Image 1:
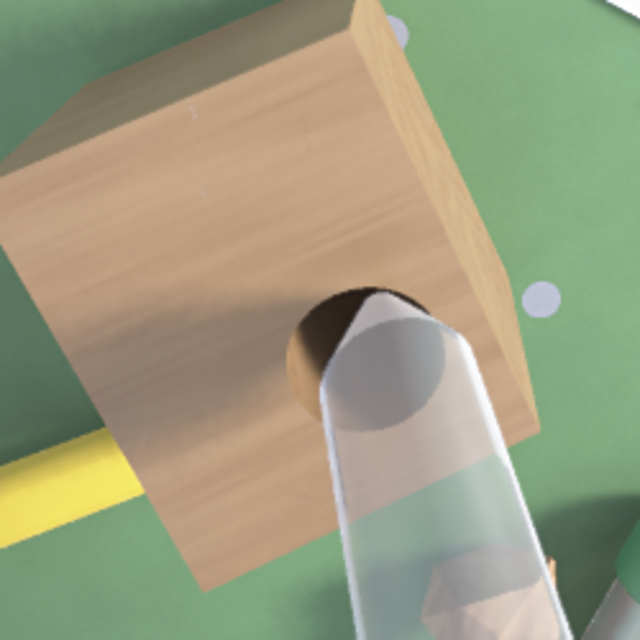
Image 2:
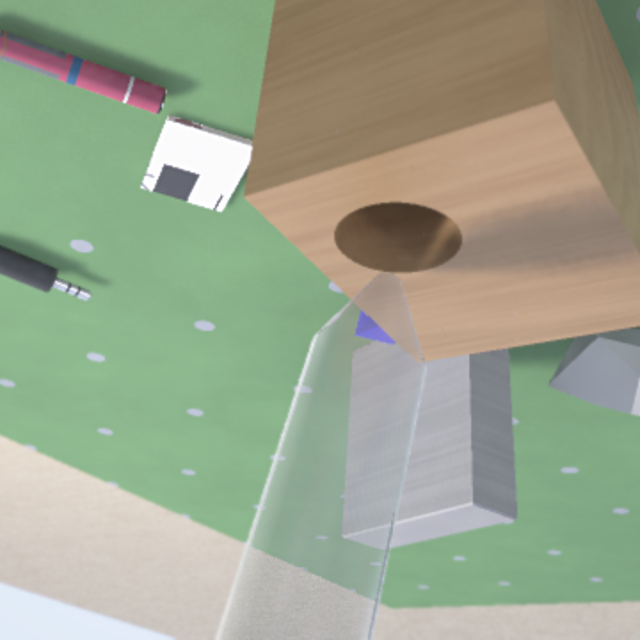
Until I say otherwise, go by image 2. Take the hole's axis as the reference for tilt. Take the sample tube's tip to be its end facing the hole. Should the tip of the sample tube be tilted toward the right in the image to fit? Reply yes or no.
no

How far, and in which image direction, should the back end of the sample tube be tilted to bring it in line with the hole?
10° to the right

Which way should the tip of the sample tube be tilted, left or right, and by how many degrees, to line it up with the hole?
Left, 10 degrees

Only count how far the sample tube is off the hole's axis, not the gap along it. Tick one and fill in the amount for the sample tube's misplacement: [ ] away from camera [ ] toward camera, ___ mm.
Away from camera, 9 mm

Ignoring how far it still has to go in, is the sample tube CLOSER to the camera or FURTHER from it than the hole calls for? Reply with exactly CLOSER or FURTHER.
FURTHER

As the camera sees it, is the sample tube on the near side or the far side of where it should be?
the far side

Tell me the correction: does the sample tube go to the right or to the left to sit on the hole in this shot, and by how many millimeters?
To the right, 1 millimeter

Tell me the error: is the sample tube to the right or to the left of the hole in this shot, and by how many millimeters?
To the left, 1 millimeter

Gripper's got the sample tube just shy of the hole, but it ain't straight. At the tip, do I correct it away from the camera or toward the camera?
Toward

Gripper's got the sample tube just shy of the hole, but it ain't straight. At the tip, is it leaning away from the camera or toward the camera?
Away

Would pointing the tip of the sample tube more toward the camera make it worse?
No
